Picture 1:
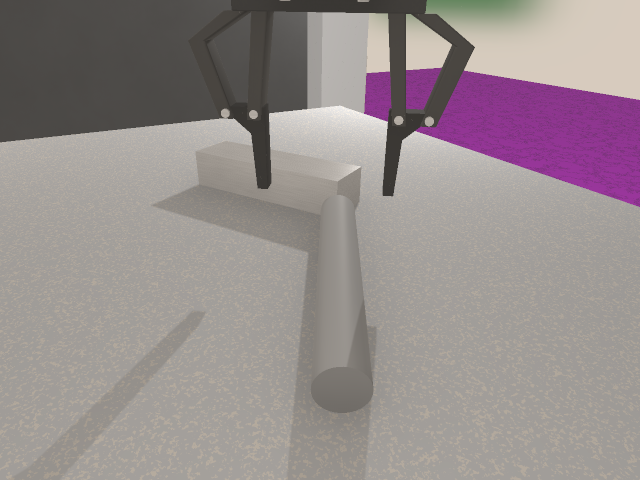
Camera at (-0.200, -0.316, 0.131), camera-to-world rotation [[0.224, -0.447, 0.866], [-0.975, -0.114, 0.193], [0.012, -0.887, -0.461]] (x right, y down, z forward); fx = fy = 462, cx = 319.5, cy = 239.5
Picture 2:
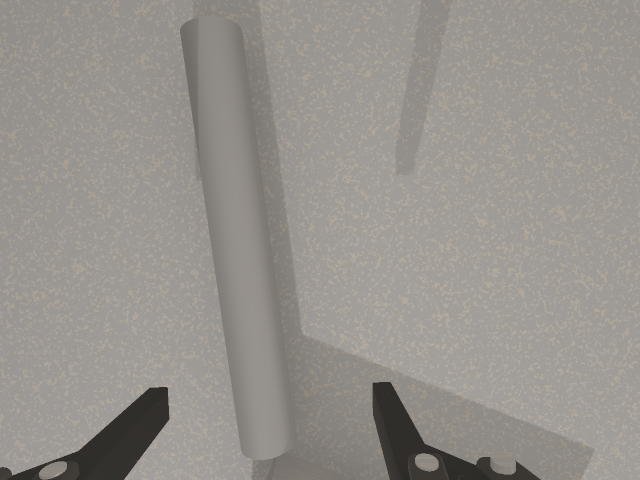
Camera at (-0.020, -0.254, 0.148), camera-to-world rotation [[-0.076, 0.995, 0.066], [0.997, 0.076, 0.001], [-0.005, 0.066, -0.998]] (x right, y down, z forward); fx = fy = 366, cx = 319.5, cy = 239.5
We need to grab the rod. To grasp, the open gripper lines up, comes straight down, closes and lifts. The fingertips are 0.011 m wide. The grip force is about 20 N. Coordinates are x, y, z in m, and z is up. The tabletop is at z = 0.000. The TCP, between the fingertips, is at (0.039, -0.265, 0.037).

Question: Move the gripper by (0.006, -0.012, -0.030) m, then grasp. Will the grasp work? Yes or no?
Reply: Yes

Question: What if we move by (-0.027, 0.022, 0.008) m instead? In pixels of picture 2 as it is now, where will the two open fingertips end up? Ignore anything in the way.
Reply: (238, 334) and (460, 328)

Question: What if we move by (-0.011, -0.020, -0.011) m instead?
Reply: (127, 351) and (313, 346)

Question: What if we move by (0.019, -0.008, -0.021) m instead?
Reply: (168, 422) and (339, 418)
